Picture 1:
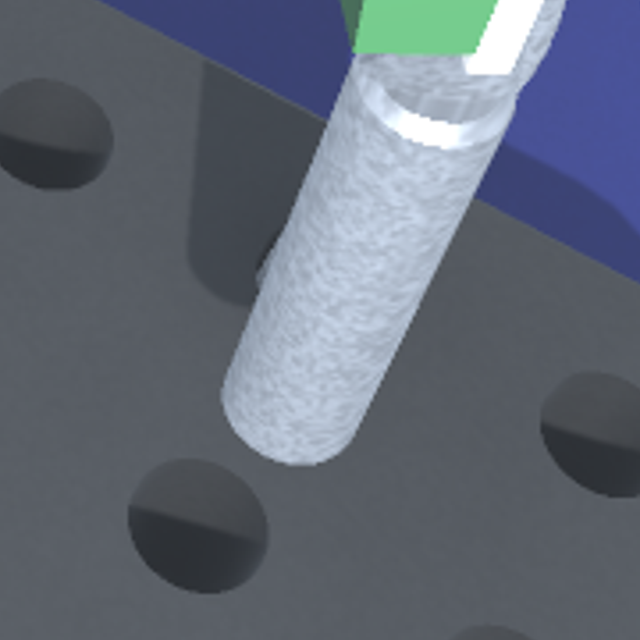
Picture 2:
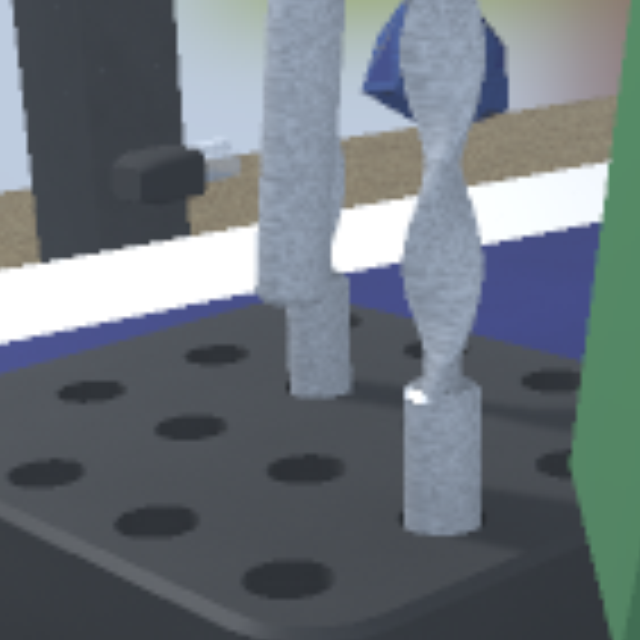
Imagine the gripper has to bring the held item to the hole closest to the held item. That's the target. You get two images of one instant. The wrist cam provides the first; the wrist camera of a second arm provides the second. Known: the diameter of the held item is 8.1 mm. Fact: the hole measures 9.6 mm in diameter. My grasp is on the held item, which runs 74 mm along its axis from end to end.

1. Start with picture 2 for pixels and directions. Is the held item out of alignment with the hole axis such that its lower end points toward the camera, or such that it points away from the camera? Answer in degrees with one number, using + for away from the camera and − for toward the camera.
-1
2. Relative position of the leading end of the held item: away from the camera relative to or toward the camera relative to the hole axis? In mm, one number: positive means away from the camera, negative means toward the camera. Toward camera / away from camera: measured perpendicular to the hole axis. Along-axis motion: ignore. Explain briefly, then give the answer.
Picture 2: lower end at (291, 300), hole at (306, 469)
Picture 1: lower end at (287, 410), hole at (198, 524)
Let g be the gap along the axis, d the offset away from picture 2's camera, and s the offset to the right in picture 2
s ≈ -1.0 mm
In picture 2 it looks 18.8 mm out along the axis: 0.94 g + 0.35 d = 18.8
In picture 1 it looks 8.6 mm out along the axis: 0.47 g - 0.72 d + 0.51 s = 8.6
Solving: g = 19.9 mm, d = 0.3 mm
=> 0.3
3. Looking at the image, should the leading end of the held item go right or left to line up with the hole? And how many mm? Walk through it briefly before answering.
Lower end at (291, 300), hole at (306, 469)
Gap along the axis ≈ 20.0 mm
Pushed straight in, it lands at (298, 468)
Its miss has a component of 8.8 px left
Scale that way ≈ 8.57 px/mm
Offset = 8.8 / 8.57 = 1.0 mm
=> right, 1.0 mm
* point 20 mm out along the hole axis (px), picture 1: (284, 393)
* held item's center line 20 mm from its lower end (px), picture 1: (371, 223)
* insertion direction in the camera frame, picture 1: [-0.12, 0.56, 0.82]
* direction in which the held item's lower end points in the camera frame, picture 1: [-0.06, 0.62, 0.78]
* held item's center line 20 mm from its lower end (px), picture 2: (300, 113)
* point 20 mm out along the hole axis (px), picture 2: (300, 300)
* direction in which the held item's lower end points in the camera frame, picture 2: [-0.04, 0.90, 0.43]
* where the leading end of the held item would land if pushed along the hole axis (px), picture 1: (200, 540)
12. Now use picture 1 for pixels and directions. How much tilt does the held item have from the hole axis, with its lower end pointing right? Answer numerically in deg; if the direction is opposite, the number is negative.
3
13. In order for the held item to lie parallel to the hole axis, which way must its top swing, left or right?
right
